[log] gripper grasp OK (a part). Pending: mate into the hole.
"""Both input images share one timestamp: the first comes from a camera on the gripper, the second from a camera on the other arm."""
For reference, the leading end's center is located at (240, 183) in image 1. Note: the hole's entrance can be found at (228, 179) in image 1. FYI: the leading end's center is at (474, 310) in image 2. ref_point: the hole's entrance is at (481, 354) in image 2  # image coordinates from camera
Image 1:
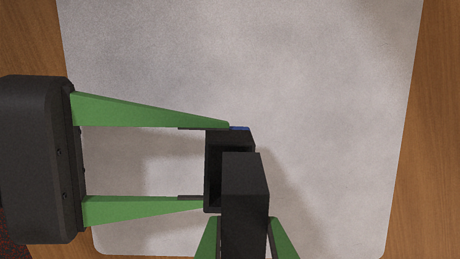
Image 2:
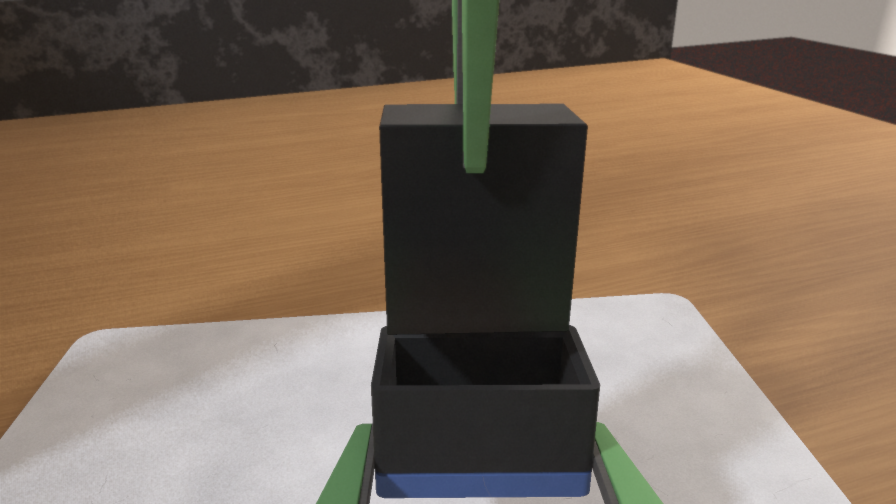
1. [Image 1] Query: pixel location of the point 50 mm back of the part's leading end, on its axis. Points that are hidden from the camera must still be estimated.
(243, 227)

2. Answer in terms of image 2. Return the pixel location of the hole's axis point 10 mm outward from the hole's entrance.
(482, 321)

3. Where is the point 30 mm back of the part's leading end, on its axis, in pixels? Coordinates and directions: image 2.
(476, 210)

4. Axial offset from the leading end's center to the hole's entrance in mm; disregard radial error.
9.8 mm

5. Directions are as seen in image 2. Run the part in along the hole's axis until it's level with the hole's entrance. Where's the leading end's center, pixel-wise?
(473, 341)

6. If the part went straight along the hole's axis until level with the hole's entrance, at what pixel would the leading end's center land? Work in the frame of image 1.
(238, 176)

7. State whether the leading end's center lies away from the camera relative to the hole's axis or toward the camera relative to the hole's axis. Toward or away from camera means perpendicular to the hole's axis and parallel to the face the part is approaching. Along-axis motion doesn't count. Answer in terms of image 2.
away

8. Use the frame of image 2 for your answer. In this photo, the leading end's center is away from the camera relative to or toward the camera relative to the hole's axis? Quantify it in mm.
away, 7.2 mm

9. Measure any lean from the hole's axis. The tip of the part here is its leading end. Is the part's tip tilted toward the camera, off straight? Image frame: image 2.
No.

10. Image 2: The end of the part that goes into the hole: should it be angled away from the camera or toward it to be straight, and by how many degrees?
Toward the camera, 3°

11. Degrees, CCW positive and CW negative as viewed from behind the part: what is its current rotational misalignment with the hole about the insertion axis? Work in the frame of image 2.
2°

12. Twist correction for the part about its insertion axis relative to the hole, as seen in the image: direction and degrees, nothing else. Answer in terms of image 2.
clockwise 2°

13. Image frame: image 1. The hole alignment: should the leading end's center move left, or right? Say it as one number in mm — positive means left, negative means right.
7.6

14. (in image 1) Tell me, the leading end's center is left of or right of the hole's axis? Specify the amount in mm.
right, 7.6 mm
